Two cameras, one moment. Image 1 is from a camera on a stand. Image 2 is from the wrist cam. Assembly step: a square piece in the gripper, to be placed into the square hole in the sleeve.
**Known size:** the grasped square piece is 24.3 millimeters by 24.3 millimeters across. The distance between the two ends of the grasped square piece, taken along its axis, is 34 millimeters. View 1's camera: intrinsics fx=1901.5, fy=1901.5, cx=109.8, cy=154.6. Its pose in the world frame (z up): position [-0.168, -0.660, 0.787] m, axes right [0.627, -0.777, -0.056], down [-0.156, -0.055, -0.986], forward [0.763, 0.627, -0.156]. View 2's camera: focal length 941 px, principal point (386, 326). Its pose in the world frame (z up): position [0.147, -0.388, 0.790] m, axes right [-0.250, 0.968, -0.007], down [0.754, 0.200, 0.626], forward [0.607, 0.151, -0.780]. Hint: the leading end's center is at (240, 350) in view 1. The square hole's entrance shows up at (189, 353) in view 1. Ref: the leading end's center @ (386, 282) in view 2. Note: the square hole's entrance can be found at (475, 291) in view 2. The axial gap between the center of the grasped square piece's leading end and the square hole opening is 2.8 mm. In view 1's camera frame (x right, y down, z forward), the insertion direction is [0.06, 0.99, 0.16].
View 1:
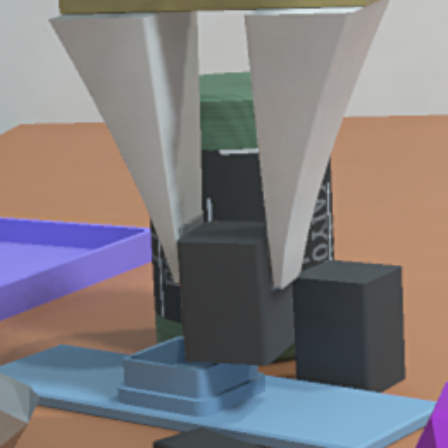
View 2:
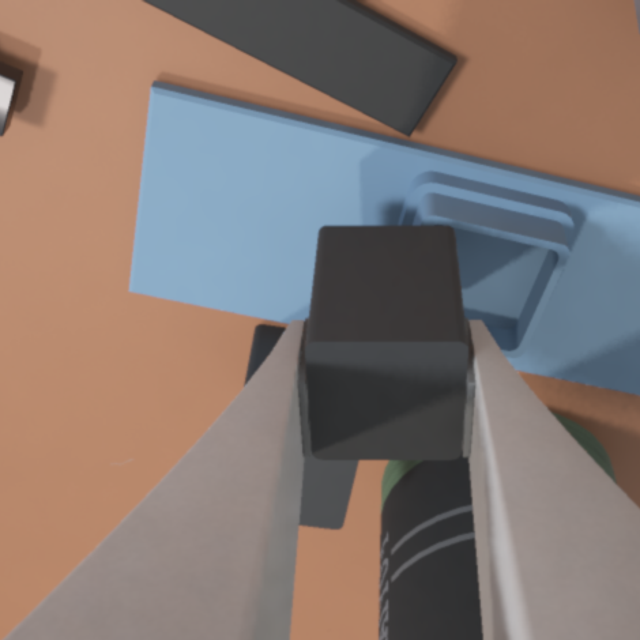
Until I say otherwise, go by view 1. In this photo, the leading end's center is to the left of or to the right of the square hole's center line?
right

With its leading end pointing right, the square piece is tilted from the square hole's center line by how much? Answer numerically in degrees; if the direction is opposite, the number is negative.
1.2

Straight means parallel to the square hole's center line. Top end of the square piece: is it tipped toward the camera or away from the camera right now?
toward

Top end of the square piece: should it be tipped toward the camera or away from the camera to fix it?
away

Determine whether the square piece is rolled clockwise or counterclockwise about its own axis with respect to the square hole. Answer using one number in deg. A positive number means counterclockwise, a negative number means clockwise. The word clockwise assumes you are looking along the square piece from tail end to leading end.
14.5

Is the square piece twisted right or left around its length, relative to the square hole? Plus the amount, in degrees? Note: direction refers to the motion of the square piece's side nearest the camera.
right, 14.5°

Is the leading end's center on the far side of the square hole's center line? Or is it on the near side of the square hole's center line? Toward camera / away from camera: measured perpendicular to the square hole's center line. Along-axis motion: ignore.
near side

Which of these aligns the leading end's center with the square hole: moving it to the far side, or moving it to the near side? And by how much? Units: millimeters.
far side, 10 mm

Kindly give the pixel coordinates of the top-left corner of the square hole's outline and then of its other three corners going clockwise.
(127, 358), (180, 337), (251, 347), (199, 369)

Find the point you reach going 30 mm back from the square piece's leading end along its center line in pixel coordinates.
(233, 244)

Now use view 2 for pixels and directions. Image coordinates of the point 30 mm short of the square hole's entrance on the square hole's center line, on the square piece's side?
(488, 400)

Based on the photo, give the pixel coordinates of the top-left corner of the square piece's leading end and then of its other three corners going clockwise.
(317, 225), (455, 225), (450, 335), (323, 335)

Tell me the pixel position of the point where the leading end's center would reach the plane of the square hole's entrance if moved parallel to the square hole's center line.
(386, 273)

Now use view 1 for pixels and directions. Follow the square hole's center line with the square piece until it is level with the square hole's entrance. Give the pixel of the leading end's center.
(241, 360)

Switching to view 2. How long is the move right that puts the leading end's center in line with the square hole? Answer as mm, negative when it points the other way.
16

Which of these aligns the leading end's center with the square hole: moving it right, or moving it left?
right
